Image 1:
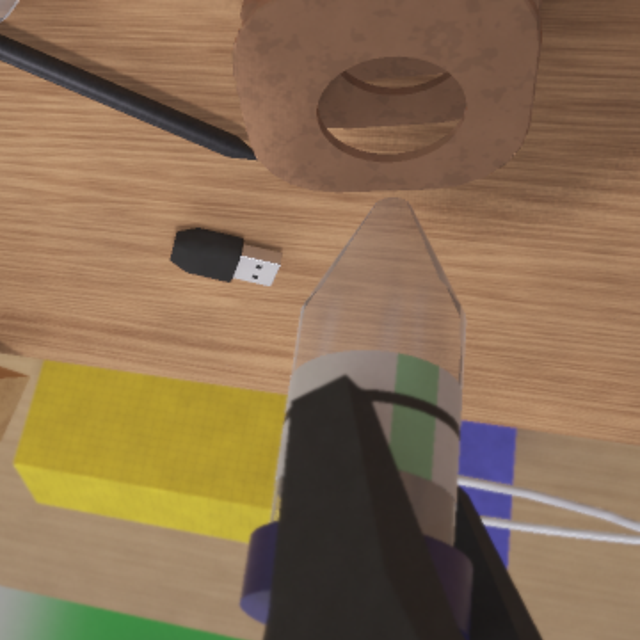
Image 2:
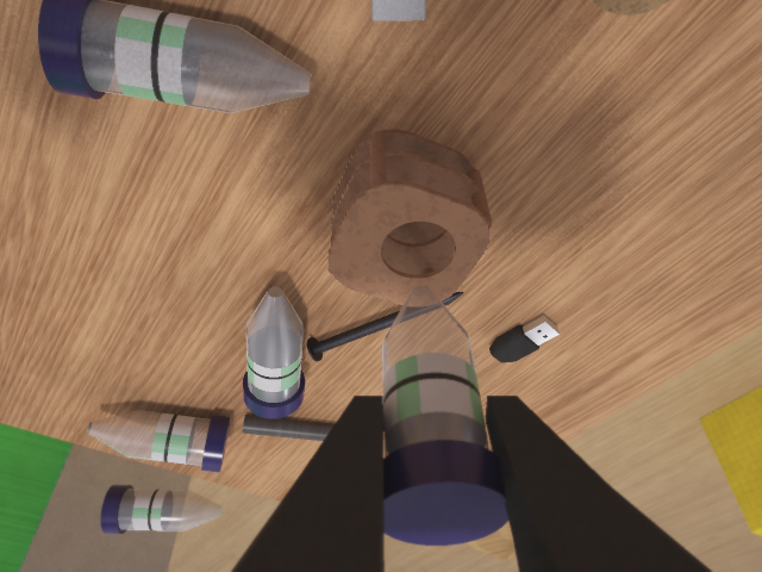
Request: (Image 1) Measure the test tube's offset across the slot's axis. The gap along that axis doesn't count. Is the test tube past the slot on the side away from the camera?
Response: No
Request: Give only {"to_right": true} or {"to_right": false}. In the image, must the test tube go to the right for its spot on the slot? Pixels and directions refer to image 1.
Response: {"to_right": false}
